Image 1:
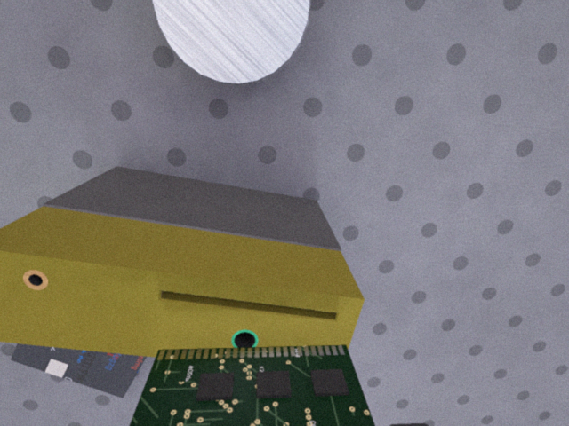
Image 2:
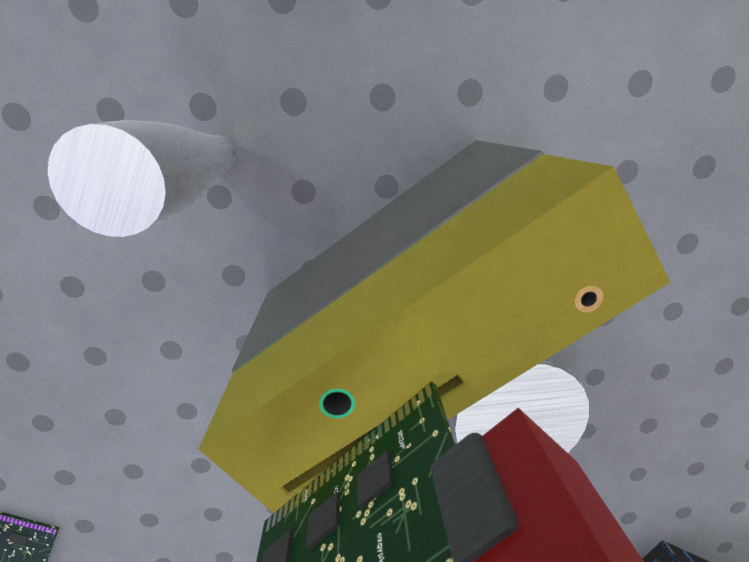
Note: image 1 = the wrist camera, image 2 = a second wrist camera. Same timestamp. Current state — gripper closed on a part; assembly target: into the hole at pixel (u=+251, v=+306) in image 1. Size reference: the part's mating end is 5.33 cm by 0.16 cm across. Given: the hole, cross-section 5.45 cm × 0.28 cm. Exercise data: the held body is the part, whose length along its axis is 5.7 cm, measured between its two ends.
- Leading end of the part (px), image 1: [254, 348]
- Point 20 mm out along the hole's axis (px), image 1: [249, 356]
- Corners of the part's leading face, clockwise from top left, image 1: [161, 348], [343, 344], [343, 348], [161, 353]
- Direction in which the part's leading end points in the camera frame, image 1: [-0.08, -0.34, 0.94]
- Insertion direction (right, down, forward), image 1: [-0.07, -0.35, 0.94]
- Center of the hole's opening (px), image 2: [369, 437]
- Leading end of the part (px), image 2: [345, 456]
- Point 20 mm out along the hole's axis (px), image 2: [374, 506]
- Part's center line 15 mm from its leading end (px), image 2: [344, 516]
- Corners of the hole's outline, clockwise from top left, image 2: [281, 488], [458, 375], [464, 383], [288, 494]
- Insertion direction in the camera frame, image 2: [-0.07, -0.35, 0.94]
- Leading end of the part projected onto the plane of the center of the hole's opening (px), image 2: [345, 425]
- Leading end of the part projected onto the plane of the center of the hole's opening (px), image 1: [255, 325]
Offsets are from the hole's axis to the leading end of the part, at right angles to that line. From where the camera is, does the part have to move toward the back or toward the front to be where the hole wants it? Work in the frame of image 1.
front
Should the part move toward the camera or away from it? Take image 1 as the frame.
toward
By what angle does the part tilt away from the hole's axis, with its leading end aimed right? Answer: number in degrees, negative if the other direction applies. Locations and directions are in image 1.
-1
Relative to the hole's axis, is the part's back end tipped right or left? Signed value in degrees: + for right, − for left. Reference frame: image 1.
1
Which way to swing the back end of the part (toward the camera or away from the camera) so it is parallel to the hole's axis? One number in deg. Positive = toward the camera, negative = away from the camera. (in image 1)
0
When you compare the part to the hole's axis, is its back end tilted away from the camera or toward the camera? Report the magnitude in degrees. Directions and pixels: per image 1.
0°
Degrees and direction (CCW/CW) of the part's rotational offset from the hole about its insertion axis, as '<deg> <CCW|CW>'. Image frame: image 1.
9 CCW
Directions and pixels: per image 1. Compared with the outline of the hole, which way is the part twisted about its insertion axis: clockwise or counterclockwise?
It's twisted counterclockwise.
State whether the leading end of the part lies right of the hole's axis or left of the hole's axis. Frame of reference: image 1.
Right
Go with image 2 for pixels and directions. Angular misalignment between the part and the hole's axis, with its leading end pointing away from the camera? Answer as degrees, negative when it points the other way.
-1
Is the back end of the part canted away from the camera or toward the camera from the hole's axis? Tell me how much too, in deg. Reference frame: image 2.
Away, 1°
